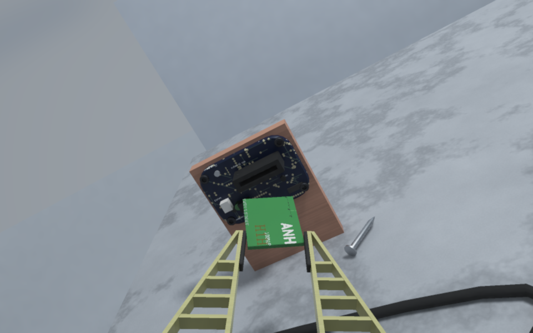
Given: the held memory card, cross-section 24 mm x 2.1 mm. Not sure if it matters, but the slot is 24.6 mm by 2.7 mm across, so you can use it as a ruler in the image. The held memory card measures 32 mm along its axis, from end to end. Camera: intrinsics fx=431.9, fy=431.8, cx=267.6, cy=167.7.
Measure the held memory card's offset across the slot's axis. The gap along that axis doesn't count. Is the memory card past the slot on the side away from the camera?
No

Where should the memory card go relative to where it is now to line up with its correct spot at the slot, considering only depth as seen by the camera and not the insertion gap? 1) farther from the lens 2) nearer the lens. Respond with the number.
1

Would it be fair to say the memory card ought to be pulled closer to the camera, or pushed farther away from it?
pushed

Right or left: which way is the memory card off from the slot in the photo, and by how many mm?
Right, 6.2 mm

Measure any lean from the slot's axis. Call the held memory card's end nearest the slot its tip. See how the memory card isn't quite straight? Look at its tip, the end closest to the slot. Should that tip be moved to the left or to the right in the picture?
Right

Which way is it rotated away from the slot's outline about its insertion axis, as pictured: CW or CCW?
CW

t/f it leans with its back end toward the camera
false

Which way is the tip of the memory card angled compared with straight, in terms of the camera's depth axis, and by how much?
Toward the camera, 11°

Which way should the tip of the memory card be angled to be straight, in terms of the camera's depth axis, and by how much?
Away from the camera, 11°
